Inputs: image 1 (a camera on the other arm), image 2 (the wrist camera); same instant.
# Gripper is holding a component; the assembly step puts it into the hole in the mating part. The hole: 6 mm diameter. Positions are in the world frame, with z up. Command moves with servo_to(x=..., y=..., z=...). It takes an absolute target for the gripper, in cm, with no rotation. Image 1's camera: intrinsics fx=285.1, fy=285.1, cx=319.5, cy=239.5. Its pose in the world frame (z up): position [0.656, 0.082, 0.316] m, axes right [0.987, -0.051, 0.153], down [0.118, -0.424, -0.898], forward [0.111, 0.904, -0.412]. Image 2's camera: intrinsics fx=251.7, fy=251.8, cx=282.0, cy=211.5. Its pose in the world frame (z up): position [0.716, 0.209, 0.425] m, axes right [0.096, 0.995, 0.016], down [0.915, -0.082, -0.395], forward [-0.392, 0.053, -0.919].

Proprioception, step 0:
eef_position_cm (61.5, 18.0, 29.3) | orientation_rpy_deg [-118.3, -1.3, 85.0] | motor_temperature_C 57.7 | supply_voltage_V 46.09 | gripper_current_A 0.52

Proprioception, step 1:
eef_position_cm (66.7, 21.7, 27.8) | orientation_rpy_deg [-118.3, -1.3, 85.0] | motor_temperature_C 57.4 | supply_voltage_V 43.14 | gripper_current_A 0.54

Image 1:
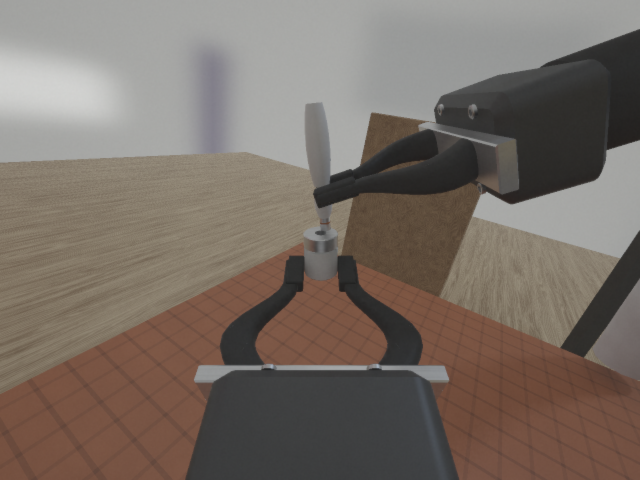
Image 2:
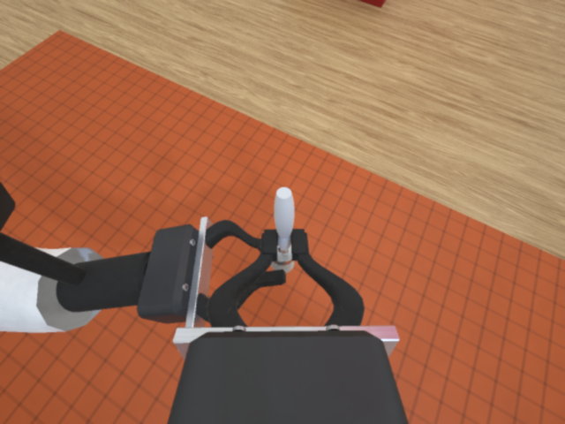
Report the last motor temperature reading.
57.4 C

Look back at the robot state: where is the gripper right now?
(66.7, 21.7, 27.8)

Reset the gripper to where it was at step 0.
servo_to(x=61.5, y=18.0, z=29.3)
